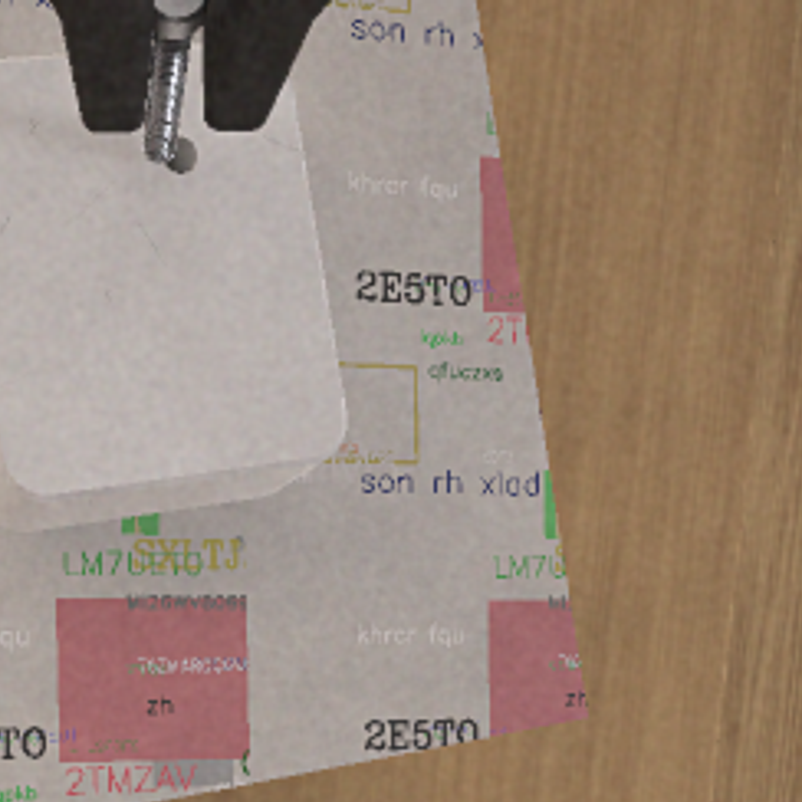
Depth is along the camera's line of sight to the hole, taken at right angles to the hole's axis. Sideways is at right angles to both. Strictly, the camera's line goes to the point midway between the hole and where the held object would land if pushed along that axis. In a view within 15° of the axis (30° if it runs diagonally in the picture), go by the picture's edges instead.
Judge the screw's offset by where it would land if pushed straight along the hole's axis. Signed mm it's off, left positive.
2.5 mm

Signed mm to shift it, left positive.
-2.5 mm

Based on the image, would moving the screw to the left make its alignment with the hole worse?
Yes

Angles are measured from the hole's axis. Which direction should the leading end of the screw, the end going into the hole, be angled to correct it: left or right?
left

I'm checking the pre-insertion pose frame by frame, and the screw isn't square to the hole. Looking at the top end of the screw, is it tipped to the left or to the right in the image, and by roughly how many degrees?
To the left, about 11°

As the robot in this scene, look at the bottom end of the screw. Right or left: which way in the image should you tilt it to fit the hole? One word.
left

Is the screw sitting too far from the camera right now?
No

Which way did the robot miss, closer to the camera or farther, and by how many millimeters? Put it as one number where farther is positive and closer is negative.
-1.7 mm
